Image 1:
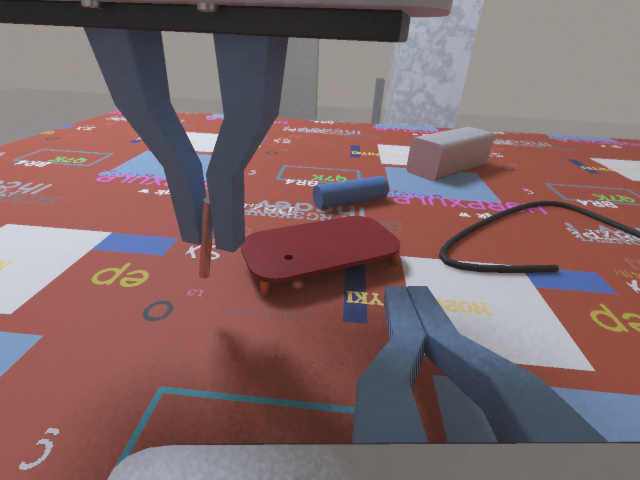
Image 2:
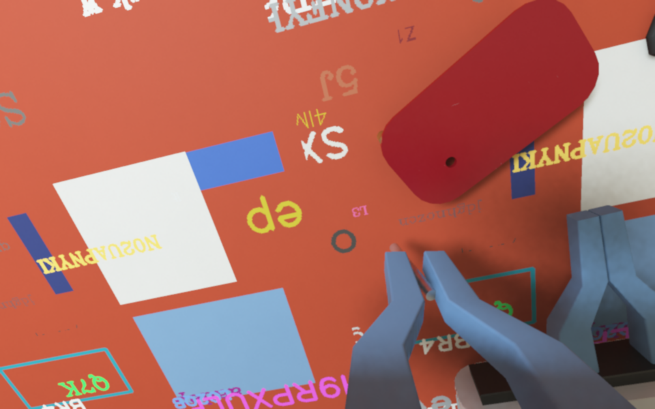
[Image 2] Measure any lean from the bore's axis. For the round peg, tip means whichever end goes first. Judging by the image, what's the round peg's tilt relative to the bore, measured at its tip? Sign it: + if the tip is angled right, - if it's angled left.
-11°

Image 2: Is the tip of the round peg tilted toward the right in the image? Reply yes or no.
no

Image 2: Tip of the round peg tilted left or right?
Left

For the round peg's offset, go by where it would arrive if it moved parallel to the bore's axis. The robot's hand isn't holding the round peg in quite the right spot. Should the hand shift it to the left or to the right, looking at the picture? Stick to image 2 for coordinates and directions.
It should shift it to the right.

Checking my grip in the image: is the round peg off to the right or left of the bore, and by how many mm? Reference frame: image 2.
Left, 22.3 mm

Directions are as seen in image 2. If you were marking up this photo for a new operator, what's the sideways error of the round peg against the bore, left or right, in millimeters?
Left, 22.3 mm

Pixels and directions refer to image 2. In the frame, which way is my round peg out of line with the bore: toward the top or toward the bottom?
bottom
